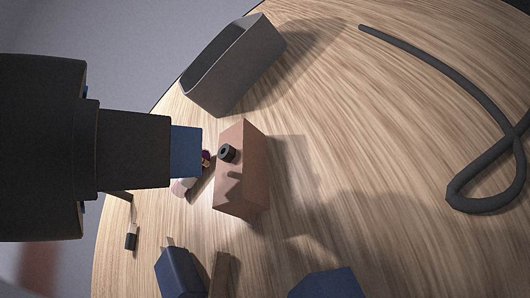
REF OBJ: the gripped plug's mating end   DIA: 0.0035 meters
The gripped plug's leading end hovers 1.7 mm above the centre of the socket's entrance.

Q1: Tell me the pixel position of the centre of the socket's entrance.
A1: (223, 151)
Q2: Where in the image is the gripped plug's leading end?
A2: (208, 164)
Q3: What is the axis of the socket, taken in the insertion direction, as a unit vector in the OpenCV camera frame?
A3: [0.60, 0.45, 0.65]
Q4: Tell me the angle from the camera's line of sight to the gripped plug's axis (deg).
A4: 58.0°
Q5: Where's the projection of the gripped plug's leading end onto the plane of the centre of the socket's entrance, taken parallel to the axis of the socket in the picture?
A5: (210, 166)
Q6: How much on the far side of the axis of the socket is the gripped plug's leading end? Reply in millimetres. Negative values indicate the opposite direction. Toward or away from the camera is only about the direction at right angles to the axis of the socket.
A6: 3.7
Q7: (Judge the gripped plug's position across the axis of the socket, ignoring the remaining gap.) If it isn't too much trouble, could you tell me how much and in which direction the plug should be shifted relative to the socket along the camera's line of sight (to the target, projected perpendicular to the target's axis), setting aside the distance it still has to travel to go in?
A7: 3.7 mm toward the camera
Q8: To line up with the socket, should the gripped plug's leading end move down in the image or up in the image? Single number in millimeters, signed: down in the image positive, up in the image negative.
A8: -11.0
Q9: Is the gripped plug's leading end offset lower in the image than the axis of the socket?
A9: Yes
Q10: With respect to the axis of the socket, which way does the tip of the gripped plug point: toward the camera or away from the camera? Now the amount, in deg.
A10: Unclear from this view: somewhere between 21.0° toward and 23.0° away. I'd look again from closer, or from another side.
